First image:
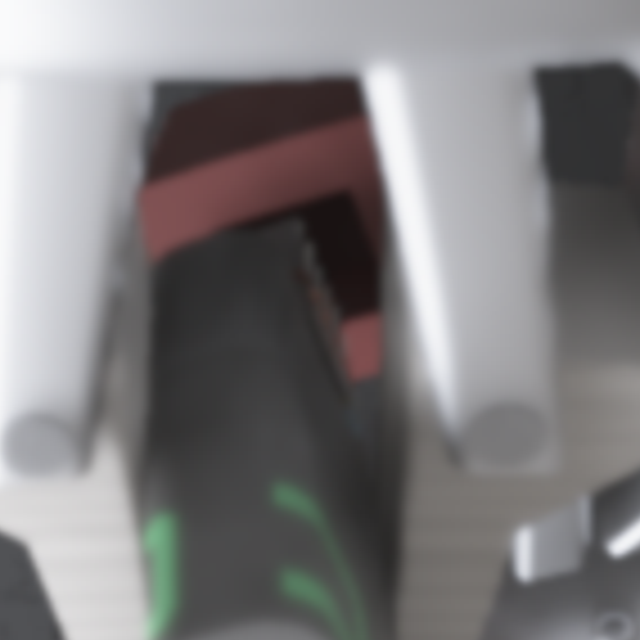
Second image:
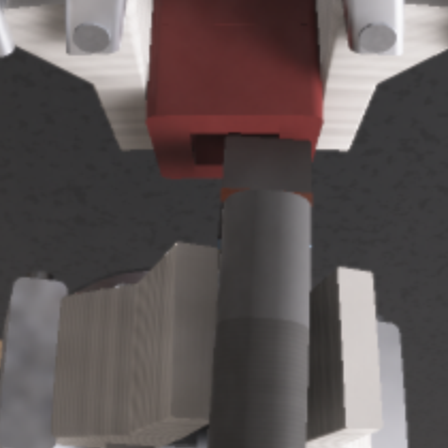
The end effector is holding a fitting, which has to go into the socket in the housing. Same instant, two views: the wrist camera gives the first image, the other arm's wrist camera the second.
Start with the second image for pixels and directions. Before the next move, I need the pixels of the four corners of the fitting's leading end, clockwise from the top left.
(227, 135), (309, 140), (301, 181), (227, 176)
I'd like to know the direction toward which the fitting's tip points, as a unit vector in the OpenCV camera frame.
[0.06, -0.95, 0.32]
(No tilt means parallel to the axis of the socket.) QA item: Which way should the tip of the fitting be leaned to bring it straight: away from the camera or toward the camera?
The tip should be leaned 10° toward the camera.
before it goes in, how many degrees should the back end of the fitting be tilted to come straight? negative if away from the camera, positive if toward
-10°
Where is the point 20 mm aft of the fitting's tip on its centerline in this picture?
(261, 286)
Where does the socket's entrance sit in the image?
(234, 150)
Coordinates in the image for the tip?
(266, 159)
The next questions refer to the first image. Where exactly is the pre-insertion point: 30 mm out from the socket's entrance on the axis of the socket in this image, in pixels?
(291, 433)
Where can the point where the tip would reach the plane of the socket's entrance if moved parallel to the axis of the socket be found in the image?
(254, 284)
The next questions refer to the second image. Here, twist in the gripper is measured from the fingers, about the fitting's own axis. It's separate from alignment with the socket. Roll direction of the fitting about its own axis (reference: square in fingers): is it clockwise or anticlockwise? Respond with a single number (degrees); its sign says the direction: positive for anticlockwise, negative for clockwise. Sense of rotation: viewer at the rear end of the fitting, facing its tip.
+19
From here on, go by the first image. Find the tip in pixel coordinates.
(253, 291)
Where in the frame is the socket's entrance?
(305, 268)
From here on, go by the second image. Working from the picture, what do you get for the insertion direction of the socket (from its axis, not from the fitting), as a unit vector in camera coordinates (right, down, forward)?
[0.00, -0.99, 0.14]
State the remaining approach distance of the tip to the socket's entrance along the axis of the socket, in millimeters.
1.5 mm
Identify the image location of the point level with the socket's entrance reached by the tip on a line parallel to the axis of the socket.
(266, 150)
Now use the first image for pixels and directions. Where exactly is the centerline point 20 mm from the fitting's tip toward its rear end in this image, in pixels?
(268, 428)
